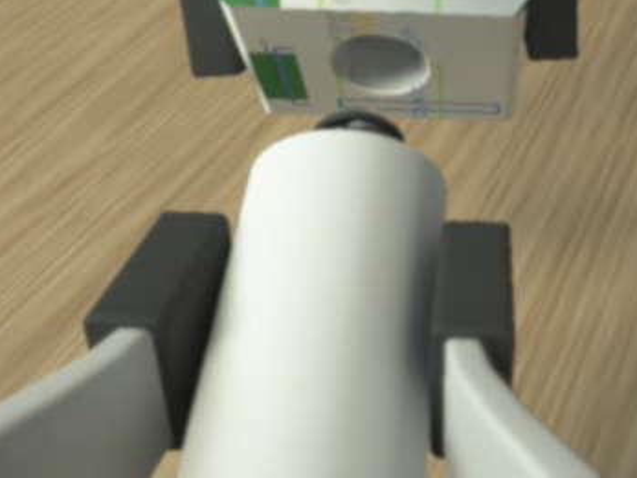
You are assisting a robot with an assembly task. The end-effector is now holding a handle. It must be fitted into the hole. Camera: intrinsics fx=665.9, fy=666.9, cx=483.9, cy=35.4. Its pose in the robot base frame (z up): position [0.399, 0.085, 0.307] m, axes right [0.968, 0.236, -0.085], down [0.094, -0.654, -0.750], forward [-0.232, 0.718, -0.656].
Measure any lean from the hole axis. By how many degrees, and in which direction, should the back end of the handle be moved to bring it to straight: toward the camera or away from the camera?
7°, away from the camera
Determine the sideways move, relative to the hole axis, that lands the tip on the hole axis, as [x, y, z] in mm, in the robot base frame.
[1.3, 0.4, -1.0]
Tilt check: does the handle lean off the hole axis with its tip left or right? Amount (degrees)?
0 degrees
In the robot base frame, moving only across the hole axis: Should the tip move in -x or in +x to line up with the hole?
+x
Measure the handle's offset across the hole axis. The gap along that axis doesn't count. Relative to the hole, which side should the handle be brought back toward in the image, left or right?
Right
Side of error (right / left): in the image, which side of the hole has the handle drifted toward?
Left
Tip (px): (359, 138)
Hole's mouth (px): (380, 66)
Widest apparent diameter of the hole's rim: 94 px
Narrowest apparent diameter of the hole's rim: 55 px
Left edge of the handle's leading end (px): (315, 133)
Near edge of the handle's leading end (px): (363, 111)
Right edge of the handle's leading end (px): (402, 144)
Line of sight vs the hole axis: 54 degrees
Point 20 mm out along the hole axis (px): (365, 164)
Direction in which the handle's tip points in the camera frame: [-0.01, -0.69, 0.73]
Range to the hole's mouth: 12.3 cm
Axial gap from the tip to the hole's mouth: 15.7 mm
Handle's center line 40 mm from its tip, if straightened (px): (315, 409)
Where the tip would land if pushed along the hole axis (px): (371, 63)
